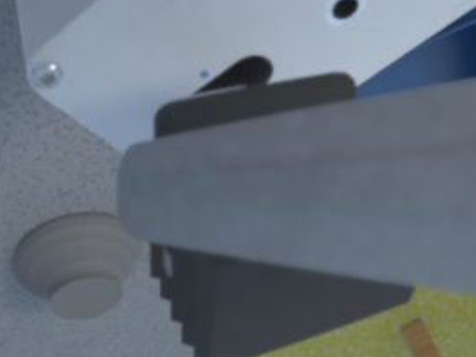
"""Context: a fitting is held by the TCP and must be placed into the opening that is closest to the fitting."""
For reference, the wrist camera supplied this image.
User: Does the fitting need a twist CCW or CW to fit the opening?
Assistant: It needs a 40° twist CCW.
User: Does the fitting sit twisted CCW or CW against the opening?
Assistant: It sits twisted 40° CW.
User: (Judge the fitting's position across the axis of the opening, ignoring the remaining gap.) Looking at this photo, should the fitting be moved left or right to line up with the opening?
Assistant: It should be moved right.
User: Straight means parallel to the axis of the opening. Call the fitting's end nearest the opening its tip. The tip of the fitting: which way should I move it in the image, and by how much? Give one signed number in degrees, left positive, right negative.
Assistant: -7°
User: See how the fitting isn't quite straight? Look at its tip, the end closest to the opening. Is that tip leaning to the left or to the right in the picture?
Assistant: Left
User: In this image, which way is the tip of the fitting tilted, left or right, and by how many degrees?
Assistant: Left, 7 degrees
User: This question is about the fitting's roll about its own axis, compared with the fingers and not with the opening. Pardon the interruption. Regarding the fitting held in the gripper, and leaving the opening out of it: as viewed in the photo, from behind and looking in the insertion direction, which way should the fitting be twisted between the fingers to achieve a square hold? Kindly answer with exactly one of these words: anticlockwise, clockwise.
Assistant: clockwise
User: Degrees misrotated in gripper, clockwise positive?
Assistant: -18°
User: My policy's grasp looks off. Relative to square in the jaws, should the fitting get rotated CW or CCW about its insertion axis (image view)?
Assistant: CW
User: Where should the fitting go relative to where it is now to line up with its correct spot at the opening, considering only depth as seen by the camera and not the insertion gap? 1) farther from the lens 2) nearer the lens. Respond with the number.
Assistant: 1
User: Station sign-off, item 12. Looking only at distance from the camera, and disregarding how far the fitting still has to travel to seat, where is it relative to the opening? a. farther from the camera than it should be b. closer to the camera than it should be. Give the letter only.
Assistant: b
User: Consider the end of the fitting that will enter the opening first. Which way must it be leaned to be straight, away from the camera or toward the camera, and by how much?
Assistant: Toward the camera, 4°
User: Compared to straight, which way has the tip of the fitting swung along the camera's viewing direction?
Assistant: Away from the camera
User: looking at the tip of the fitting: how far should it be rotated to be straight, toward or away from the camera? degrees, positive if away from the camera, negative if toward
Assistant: -4°
